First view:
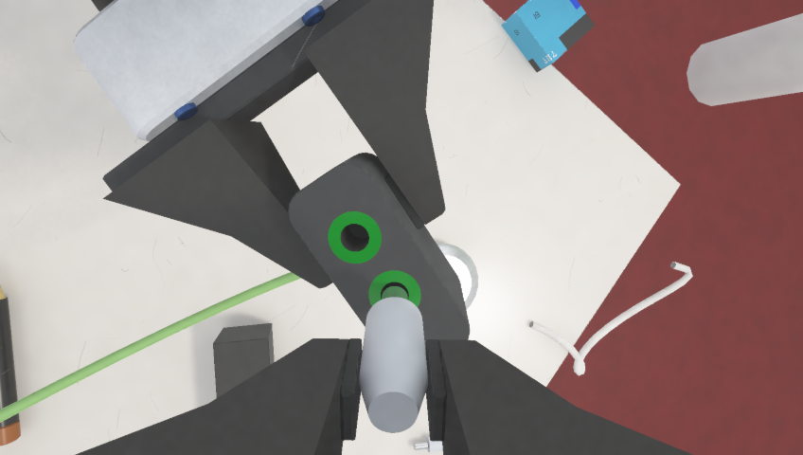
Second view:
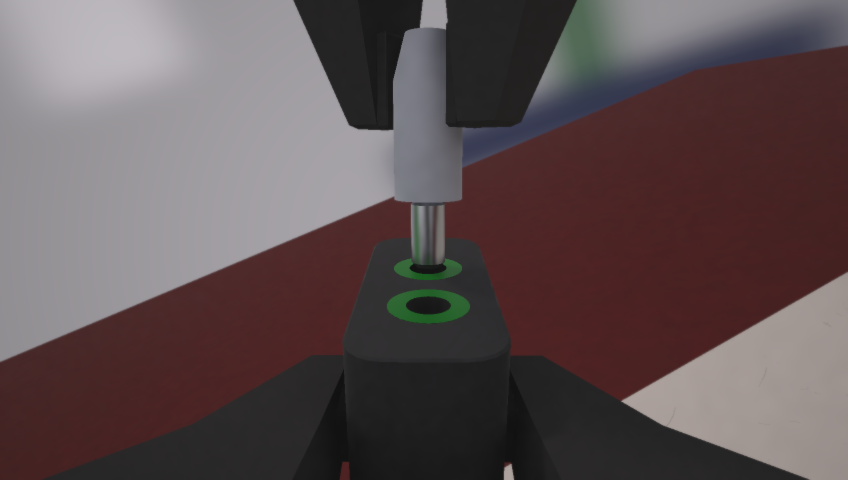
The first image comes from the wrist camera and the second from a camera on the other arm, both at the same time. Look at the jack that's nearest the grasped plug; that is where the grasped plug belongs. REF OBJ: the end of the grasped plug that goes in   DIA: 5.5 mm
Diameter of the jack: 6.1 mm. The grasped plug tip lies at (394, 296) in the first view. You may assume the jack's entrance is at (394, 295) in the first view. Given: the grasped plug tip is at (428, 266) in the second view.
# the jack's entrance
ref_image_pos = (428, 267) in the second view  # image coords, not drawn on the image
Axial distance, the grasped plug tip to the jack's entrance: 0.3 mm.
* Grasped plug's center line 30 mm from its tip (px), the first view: (393, 385)
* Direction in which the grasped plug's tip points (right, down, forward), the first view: [-0.01, -0.31, 0.95]
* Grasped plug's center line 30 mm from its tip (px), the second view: (427, 74)
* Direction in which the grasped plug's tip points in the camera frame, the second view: [0.00, 0.98, 0.18]
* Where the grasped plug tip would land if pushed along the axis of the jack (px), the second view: (428, 267)
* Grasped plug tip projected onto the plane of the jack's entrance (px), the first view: (394, 295)
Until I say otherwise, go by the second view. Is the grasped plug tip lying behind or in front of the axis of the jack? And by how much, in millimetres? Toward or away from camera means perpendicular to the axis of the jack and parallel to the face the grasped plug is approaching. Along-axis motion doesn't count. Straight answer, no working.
Behind, 0.1 mm
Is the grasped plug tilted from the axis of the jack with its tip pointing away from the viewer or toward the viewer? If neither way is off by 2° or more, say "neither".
Toward
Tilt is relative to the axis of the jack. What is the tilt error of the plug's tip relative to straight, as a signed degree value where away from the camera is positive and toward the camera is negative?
-6°
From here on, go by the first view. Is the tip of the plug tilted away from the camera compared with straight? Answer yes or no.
no
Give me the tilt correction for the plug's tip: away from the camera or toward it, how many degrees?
Away from the camera, 4°
